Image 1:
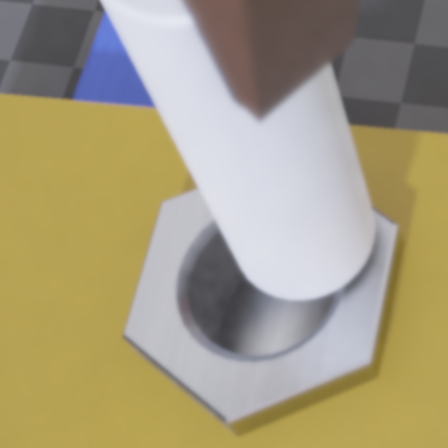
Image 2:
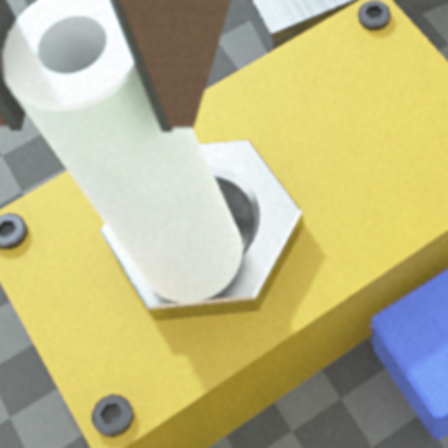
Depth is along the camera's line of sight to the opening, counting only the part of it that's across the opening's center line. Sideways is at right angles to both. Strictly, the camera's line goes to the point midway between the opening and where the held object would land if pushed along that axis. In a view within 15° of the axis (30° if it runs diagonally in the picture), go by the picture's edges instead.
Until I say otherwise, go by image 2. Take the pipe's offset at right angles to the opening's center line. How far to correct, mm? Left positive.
-4 mm

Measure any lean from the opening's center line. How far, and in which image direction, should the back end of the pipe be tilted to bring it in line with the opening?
3° to the right

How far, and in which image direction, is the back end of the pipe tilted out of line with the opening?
3° to the left

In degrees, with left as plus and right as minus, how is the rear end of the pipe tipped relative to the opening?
+3°

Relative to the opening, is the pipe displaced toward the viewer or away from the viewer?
Toward the viewer
